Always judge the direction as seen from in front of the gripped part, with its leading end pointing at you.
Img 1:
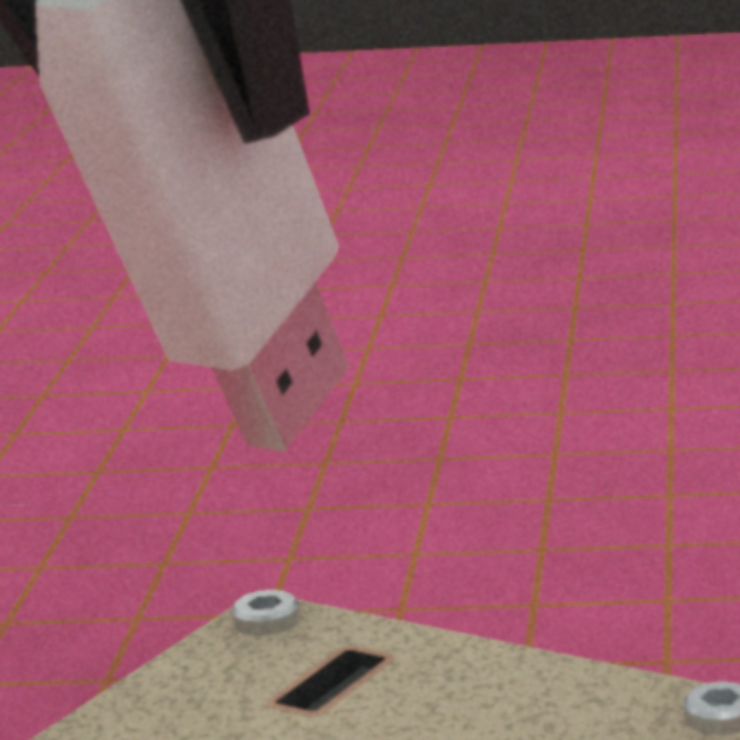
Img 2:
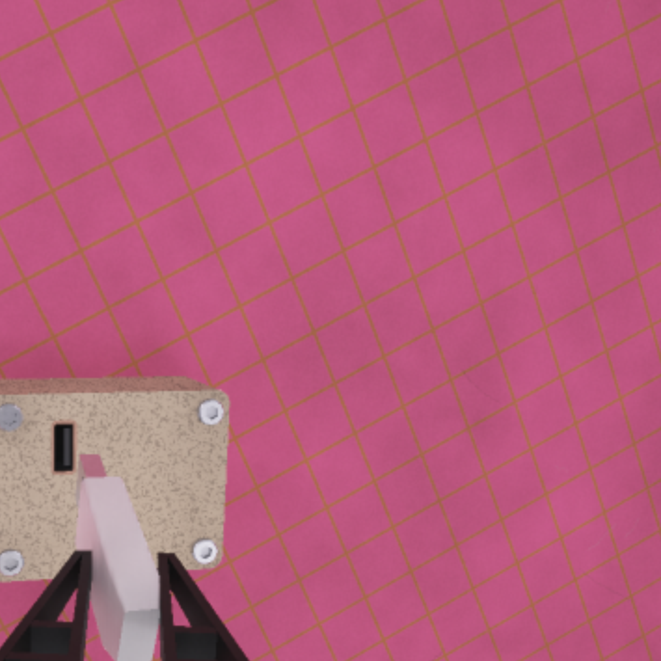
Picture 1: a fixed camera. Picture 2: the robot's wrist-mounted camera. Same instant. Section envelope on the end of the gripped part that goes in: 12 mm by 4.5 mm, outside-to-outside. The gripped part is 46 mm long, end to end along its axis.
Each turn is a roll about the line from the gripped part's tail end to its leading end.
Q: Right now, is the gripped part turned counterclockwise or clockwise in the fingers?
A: counterclockwise
